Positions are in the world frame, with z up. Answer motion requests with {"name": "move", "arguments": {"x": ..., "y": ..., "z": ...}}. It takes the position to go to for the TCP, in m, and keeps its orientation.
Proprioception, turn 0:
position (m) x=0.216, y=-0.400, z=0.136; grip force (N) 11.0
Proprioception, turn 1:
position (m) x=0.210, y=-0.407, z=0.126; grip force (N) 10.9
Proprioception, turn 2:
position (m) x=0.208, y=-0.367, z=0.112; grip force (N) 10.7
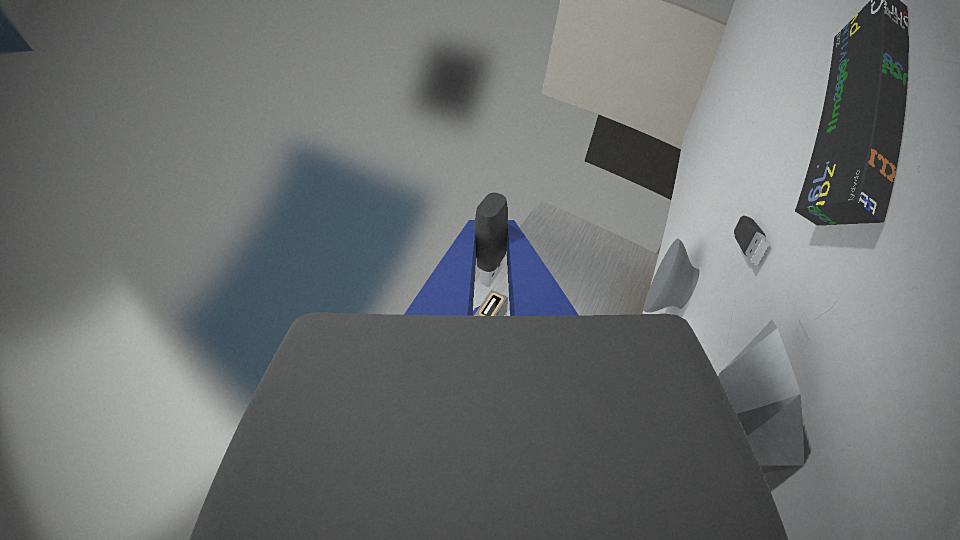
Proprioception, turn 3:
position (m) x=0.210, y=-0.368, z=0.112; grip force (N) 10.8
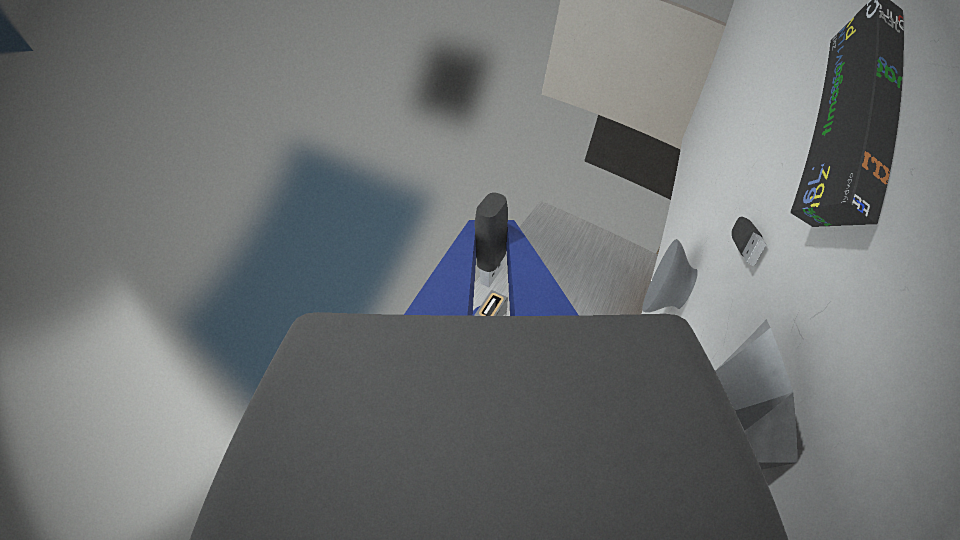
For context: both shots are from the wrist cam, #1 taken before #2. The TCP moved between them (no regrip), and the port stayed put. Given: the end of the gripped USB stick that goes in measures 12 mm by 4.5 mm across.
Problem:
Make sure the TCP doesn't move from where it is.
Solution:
{"name": "move", "arguments": {"x": 0.210, "y": -0.368, "z": 0.112}}
